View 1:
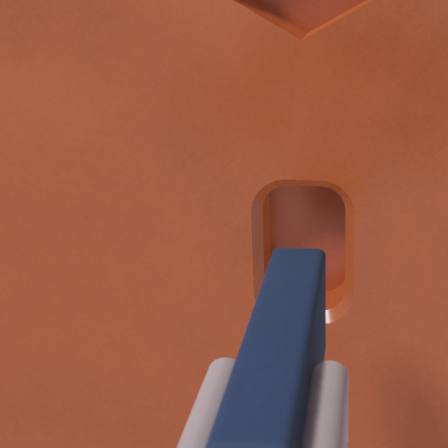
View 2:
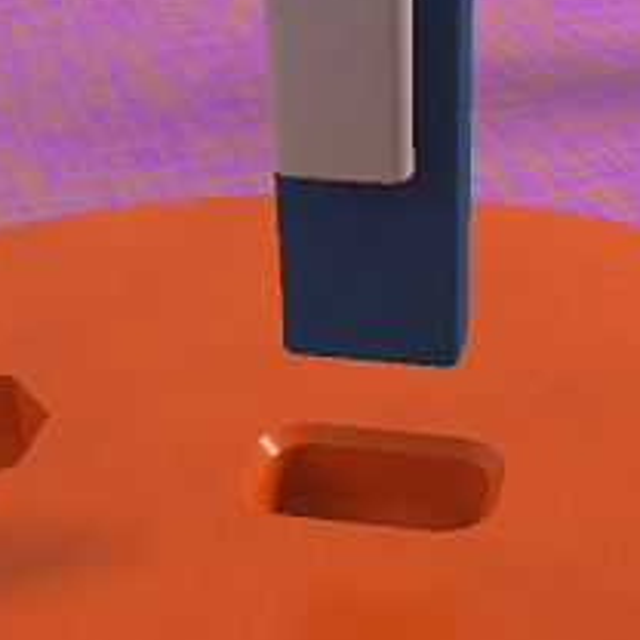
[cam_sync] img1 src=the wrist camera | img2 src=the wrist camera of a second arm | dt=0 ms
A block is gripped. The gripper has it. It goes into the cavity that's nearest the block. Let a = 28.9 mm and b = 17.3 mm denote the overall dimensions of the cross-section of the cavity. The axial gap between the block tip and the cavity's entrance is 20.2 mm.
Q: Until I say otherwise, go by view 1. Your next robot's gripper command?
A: It's lined up and straight, so guide it straight in.
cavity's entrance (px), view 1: [303, 254]
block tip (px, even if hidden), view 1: [299, 299]
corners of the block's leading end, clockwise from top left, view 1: [276, 249], [322, 250], [322, 348], [278, 346]
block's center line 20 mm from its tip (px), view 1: [284, 369]
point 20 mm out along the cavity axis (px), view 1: [290, 304]
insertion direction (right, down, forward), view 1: [0.02, -0.26, 0.96]
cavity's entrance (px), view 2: [372, 474]
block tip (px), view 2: [376, 344]
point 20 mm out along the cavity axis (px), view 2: [370, 337]
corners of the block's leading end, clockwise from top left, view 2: [304, 320], [463, 334], [452, 368], [288, 353]
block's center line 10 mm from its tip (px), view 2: [375, 269]
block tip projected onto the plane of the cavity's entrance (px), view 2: [379, 483]
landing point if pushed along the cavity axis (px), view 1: [311, 249]
